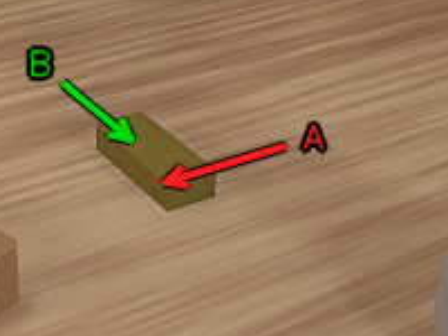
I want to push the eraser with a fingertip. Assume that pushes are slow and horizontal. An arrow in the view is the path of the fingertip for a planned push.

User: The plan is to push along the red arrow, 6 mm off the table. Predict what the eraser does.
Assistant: It slides, and turns clockwise by about 40° (seen from above).

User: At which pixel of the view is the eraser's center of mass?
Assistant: [153, 159]

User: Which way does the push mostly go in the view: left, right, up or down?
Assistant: left
